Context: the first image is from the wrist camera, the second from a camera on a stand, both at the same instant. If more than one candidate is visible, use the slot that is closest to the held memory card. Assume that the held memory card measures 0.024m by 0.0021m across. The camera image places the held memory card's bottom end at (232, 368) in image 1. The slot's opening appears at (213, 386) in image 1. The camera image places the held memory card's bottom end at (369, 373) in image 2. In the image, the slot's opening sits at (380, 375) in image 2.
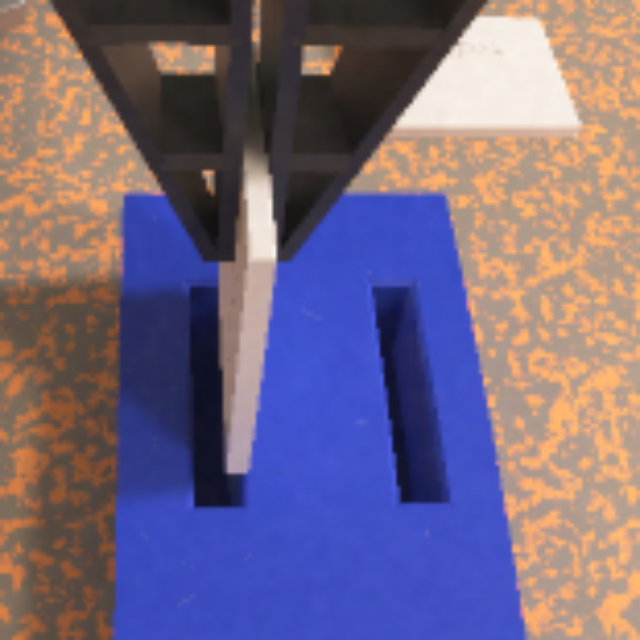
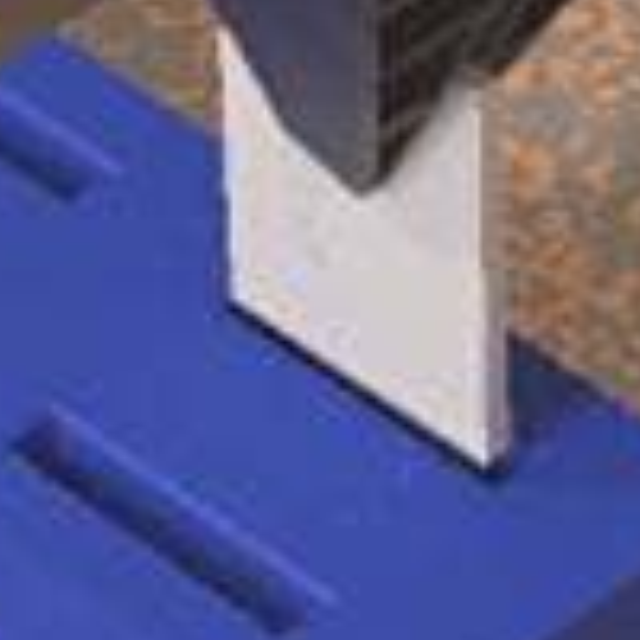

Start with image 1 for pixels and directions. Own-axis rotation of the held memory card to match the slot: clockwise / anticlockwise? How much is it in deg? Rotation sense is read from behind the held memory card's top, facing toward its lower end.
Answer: 0°
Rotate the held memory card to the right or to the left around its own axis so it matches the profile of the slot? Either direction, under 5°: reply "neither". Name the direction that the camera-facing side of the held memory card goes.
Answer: neither
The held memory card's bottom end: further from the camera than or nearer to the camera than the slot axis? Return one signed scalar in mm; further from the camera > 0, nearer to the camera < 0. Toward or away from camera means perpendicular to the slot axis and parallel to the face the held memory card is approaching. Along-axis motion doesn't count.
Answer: 1.1
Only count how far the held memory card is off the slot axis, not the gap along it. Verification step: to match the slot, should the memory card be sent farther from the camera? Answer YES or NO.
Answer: NO
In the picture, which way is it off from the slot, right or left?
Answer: right
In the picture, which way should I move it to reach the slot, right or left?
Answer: left
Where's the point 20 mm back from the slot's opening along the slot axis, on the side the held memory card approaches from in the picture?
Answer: (222, 260)
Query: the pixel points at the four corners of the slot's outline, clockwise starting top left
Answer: (189, 282), (230, 282), (240, 503), (193, 504)
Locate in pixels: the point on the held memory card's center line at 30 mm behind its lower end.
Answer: (251, 156)
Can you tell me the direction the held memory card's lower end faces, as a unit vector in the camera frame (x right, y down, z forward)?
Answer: [0.00, 0.63, 0.77]
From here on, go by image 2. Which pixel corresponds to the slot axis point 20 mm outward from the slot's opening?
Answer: (372, 149)
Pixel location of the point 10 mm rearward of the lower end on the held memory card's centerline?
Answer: (365, 261)
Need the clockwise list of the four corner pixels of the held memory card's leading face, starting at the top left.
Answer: (234, 298), (256, 283), (507, 450), (485, 465)
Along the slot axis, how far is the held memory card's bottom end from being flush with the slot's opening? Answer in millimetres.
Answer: 1.9 mm
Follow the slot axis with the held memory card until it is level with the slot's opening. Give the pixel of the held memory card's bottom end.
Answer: (370, 395)
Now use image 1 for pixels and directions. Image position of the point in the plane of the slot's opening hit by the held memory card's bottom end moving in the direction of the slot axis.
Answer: (231, 379)
